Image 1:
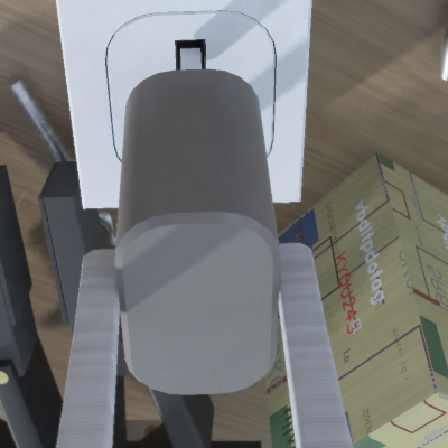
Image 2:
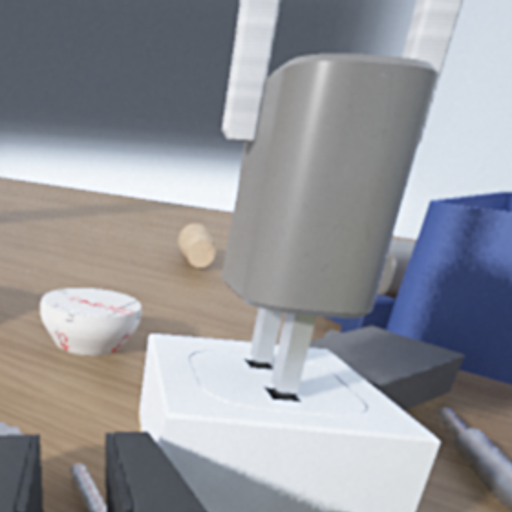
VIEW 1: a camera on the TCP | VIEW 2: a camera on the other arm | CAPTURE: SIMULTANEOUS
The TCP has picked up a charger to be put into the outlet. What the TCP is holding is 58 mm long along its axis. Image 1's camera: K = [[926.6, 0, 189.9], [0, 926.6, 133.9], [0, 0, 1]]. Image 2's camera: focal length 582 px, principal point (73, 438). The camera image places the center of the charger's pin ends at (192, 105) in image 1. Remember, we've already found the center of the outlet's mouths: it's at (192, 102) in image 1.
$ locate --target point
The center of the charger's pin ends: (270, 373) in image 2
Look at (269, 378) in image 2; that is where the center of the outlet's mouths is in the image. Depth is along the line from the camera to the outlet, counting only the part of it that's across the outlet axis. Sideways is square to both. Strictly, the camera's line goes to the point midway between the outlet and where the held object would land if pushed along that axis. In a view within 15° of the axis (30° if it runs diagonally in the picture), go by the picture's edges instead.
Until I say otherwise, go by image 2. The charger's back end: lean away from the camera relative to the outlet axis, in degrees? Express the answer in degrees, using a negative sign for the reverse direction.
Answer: 0

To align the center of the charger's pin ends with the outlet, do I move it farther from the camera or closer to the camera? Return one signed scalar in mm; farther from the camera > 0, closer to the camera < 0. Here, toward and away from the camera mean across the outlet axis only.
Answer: 0

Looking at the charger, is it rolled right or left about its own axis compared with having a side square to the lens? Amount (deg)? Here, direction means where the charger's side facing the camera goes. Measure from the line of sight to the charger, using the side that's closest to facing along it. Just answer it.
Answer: Right, 16°
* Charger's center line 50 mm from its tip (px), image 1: (198, 278)
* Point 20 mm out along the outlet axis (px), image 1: (194, 161)
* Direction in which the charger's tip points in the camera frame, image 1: [-0.02, -0.60, 0.80]
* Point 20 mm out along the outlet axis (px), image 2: (289, 289)
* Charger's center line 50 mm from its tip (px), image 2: (325, 125)
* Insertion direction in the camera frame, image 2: [-0.07, 0.91, 0.41]
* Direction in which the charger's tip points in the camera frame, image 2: [-0.07, 0.91, 0.41]
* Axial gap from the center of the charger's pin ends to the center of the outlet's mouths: 1 mm
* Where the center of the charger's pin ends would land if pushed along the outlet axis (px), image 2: (269, 378)
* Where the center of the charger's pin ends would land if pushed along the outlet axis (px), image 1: (192, 102)

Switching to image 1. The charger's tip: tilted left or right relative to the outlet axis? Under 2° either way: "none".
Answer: none
